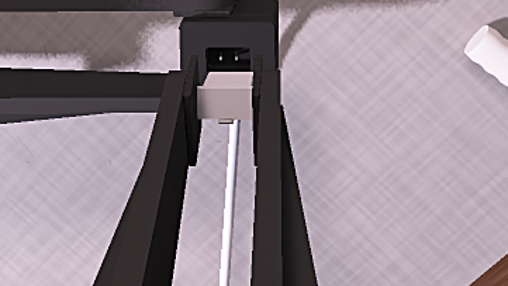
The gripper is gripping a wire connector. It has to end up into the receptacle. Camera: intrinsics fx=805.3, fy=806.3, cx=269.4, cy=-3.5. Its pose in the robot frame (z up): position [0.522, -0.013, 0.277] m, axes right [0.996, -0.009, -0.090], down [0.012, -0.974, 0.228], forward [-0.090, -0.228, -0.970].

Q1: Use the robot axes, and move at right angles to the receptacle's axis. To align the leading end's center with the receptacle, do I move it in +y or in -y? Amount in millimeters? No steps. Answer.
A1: +y, 1.0 mm
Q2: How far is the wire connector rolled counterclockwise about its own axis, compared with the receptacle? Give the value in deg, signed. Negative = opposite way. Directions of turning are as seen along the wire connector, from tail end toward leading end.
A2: 0
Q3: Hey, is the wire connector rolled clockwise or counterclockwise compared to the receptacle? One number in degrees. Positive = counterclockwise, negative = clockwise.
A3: 0
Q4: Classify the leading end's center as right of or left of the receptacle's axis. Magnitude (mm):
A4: right, 2.5 mm
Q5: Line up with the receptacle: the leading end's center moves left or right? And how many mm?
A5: left, 2.5 mm
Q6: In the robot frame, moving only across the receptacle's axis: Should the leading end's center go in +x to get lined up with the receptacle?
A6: no
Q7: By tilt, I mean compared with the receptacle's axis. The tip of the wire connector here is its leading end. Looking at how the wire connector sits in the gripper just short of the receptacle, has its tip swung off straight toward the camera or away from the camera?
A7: Its tip has swung 3° away from the camera.
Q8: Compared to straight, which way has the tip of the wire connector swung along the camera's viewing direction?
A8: Away from the camera
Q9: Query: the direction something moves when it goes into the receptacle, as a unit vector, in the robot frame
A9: [-0.06, 0.00, -1.00]
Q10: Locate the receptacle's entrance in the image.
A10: (228, 60)
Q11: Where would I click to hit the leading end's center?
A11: (231, 84)
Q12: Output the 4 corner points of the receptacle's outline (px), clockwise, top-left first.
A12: (205, 47), (250, 47), (250, 72), (206, 72)
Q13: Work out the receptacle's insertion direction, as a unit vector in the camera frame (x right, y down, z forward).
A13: [0.03, -0.23, 0.97]
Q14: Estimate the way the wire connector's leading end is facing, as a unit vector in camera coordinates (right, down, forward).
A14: [0.05, -0.17, 0.98]
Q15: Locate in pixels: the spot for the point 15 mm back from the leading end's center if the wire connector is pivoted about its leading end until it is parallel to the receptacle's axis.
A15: (226, 106)
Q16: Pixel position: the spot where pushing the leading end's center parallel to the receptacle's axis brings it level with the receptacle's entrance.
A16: (236, 63)
